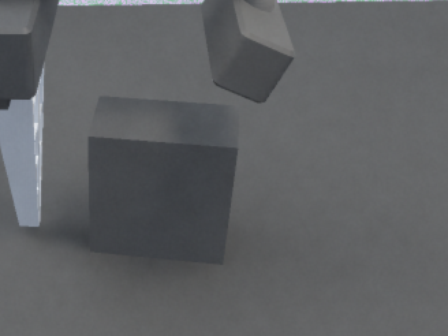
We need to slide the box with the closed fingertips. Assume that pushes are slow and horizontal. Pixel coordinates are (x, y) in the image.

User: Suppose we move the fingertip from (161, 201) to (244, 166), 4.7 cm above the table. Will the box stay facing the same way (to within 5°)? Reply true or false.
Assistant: false
